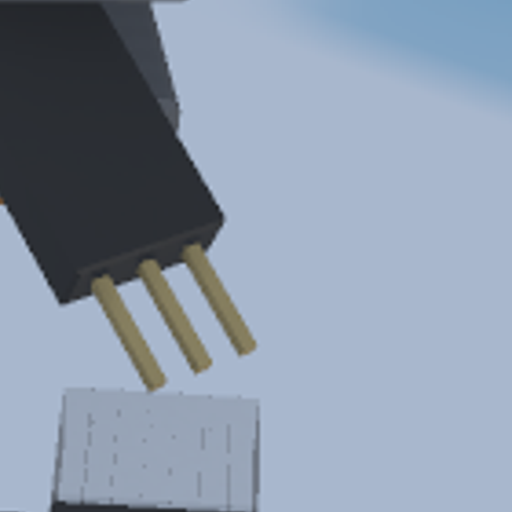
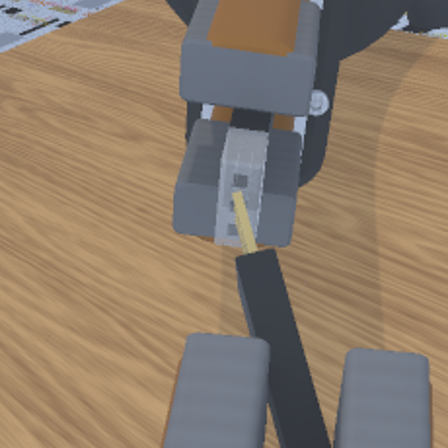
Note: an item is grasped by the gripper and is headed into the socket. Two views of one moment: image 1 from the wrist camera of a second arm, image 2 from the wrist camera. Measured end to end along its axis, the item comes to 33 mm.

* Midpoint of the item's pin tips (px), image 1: [203, 368]
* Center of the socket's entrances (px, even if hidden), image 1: [160, 416]
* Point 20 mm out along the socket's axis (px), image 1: [173, 208]
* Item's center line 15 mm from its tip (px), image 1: [96, 178]
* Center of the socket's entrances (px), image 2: [237, 207]
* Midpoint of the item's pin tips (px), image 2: [237, 206]
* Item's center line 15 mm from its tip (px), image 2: [270, 325]
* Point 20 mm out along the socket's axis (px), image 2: [219, 304]
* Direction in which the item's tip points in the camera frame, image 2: [-0.27, -0.92, 0.28]
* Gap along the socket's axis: 4.2 mm
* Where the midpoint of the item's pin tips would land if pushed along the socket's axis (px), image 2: [241, 189]
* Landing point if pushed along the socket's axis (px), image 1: [201, 416]
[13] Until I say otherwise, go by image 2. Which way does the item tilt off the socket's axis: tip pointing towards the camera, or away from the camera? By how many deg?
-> 32 degrees towards
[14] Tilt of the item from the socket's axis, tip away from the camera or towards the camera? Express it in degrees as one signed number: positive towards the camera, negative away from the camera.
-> 32
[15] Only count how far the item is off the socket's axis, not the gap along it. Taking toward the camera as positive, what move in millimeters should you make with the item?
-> -2.6 mm
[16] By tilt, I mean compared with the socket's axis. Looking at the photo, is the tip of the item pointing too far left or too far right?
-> It's pointing too far left.
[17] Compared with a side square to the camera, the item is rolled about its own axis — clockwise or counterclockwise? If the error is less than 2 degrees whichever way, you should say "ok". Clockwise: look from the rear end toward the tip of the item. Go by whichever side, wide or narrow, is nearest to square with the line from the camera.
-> Clockwise
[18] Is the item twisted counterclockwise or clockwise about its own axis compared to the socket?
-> Counterclockwise
